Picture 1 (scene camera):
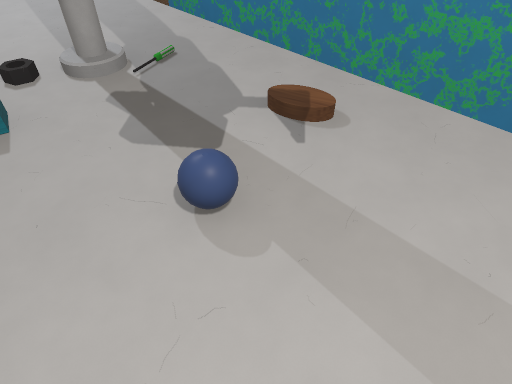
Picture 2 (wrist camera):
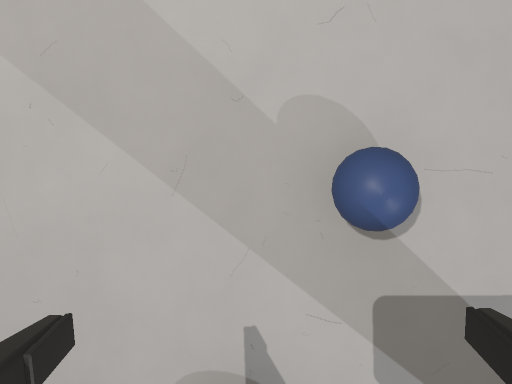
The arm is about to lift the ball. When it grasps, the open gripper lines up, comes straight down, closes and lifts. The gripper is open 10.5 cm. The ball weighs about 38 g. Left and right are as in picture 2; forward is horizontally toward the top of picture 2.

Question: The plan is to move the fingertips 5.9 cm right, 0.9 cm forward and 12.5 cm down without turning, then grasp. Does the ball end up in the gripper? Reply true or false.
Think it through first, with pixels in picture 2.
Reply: Open fingertips: (277, 207) and (473, 203)
Their height above the table: 4.7 cm
Way in: clear.
The fingers overlap it by 0.2 cm from their tips.
They meet a corner or a slope.
That's too steep for friction to hold.
Answer: false

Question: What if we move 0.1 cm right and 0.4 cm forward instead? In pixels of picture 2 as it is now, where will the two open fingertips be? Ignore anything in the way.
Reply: (77, 314) and (469, 308)

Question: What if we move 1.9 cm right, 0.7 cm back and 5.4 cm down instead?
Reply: (182, 282) and (452, 277)

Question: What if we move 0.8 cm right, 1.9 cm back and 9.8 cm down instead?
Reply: (174, 274) and (389, 270)

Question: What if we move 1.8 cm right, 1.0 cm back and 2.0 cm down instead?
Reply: (157, 329) and (491, 324)
